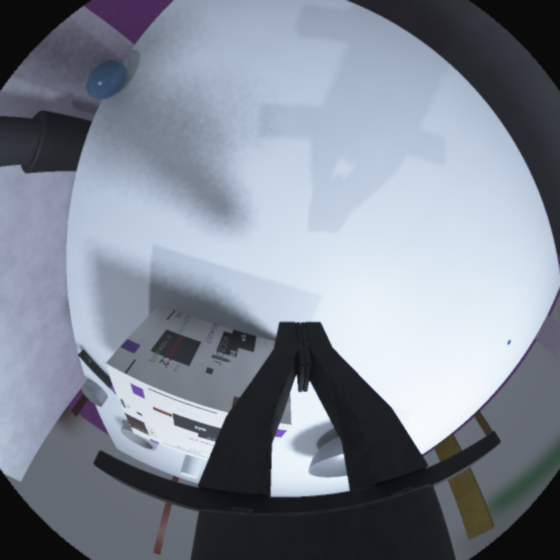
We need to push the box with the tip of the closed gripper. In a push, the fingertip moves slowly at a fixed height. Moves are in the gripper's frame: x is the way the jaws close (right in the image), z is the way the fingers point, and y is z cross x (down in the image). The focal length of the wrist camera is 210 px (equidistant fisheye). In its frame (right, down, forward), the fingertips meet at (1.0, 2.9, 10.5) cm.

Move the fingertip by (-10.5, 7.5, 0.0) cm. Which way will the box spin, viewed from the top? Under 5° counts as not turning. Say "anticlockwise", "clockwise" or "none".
anticlockwise
